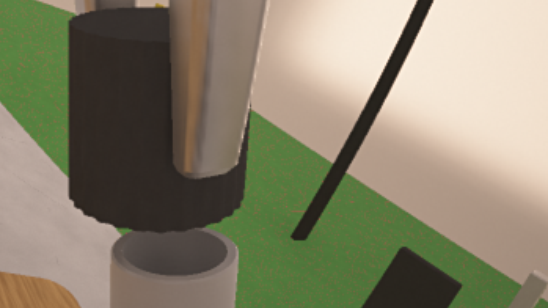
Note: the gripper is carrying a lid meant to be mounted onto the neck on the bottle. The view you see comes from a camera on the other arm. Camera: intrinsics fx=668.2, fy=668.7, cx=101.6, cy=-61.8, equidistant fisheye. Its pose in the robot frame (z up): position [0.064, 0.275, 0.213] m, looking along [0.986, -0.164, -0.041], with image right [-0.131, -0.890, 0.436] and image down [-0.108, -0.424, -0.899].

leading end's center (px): (156, 191)
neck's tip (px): (174, 249)
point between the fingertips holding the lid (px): (151, 135)
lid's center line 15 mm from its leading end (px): (160, 78)
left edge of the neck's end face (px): (110, 247)
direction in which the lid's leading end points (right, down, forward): [-0.01, 1.00, 0.06]
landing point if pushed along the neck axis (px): (154, 235)

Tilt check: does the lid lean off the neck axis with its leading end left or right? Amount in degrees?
left, 1°

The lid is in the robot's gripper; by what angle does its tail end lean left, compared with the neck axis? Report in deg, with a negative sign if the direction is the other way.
-1

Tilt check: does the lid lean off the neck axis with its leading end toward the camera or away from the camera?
away

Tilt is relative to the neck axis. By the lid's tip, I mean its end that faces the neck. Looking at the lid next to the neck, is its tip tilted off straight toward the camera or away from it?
Its tip is tilted off away from the camera.

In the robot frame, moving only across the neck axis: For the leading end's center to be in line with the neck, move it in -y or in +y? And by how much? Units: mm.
-y, 1.3 mm

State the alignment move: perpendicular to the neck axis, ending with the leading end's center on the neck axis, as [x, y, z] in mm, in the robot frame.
[-4.4, -1.3, 1.0]

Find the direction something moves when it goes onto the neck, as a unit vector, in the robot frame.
[-0.07, -0.43, -0.90]

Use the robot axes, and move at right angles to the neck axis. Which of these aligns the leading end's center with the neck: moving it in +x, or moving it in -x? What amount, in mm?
-x, 4.4 mm

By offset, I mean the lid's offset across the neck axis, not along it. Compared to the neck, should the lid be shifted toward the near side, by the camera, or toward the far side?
Toward the near side, 3.9 mm.

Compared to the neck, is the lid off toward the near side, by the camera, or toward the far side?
Toward the far side, 3.9 mm.
